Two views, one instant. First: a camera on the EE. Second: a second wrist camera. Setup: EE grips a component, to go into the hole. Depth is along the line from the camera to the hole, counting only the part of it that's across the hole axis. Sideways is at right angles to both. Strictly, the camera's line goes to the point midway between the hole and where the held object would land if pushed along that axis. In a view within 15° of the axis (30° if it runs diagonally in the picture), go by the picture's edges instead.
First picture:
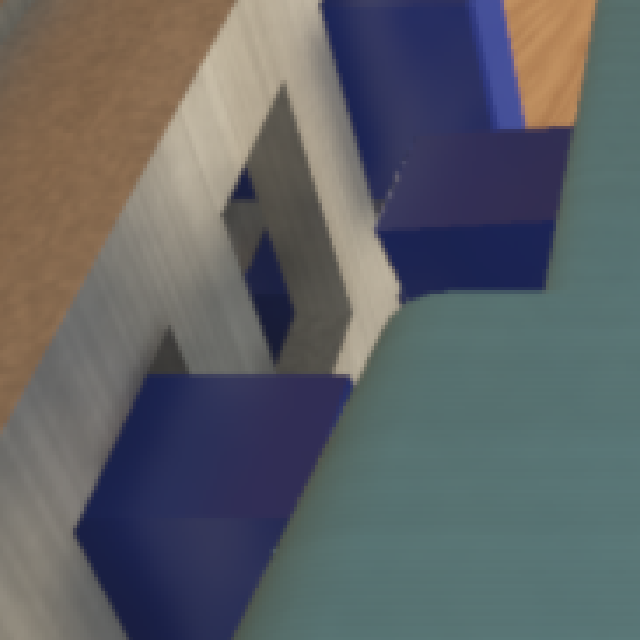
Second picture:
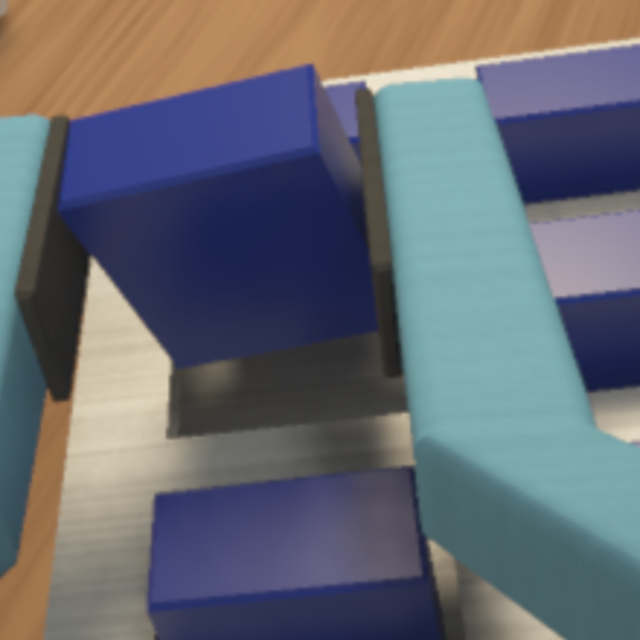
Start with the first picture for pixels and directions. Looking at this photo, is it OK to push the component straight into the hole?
Not yet. Swing the component's back end 10° away from the camera, pivoting on its leading end. Move the component 0.13 cm up in the image. Then push it straight in.
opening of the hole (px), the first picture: (294,269)
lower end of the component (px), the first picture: (438,288)
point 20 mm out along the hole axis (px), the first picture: (597,265)
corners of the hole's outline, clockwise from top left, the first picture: (283,78), (353,313), (305,456), (220,214)
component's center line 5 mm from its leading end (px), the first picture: (510,284)
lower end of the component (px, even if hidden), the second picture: (289,304)
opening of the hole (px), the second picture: (295,361)
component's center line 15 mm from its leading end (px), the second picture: (230,207)
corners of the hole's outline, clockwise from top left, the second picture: (172,317), (415,288), (432,410), (165,439)
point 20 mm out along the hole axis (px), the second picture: (256,218)
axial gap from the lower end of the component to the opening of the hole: 0.96 cm
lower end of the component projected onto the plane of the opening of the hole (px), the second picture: (306,369)
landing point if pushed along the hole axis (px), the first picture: (293,290)

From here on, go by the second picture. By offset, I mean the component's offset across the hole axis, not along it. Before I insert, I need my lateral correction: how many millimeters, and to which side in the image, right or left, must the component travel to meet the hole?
0.7 mm, left

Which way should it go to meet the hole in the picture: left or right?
Left

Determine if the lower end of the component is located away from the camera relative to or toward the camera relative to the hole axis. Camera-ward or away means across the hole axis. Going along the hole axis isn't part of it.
toward

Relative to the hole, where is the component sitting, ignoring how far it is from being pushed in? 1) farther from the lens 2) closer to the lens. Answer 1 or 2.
2
